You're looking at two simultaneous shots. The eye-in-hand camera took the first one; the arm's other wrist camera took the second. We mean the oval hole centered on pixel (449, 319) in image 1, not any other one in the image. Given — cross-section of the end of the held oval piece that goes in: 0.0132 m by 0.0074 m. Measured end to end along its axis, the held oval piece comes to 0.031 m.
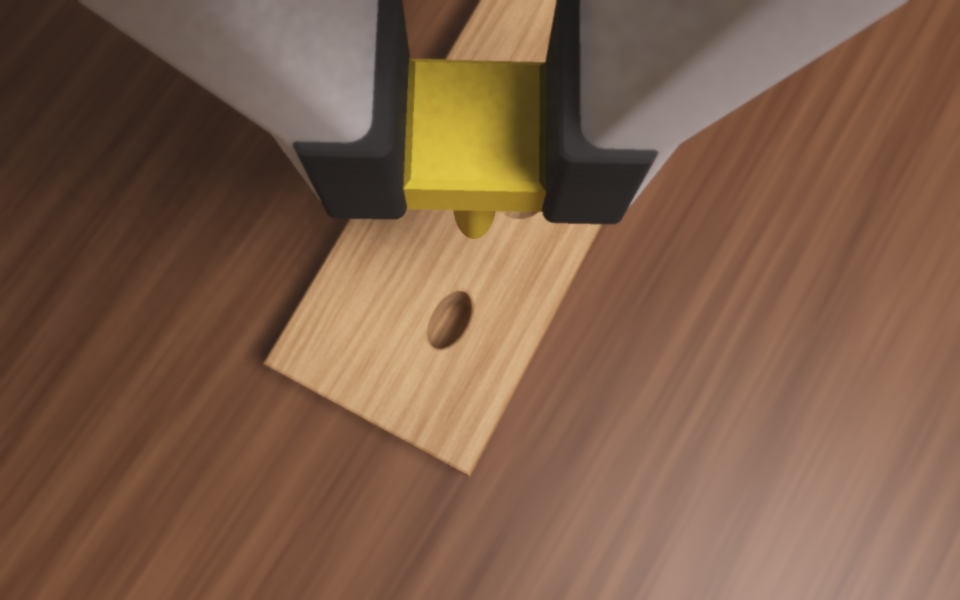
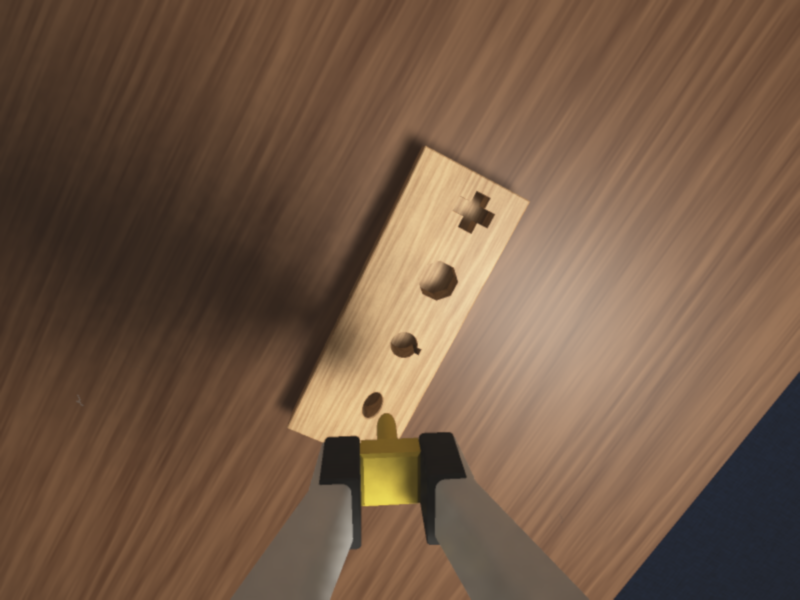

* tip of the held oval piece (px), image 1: (474, 201)
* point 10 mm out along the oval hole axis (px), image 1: (447, 308)
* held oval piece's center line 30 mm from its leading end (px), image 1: (476, 125)
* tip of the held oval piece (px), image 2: (386, 429)
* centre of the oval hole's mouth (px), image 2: (372, 405)
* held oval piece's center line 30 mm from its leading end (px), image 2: (390, 478)
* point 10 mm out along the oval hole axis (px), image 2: (372, 416)
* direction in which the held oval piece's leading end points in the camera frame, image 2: [-0.07, -0.27, 0.96]
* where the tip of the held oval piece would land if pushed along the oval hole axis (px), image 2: (384, 382)
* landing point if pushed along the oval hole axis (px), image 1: (476, 268)

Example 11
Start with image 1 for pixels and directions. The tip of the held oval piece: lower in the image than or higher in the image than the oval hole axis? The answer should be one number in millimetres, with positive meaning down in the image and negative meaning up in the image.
-11.2

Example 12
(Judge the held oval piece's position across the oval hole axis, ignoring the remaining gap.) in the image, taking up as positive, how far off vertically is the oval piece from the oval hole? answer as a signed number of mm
+11.2 mm

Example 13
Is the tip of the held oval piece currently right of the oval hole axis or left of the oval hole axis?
right

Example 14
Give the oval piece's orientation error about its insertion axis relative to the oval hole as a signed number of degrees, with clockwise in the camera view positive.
-26.9°

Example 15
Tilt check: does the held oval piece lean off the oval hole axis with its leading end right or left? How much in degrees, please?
left, 1.1°
